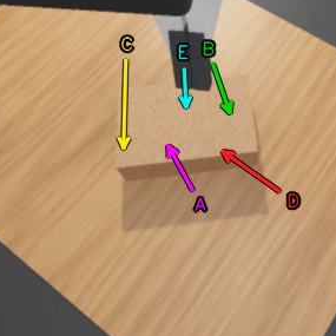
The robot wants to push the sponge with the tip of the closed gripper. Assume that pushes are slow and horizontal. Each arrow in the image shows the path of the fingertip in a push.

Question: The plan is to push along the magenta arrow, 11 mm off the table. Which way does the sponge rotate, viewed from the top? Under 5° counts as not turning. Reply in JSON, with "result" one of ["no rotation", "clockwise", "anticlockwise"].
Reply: {"result": "clockwise"}
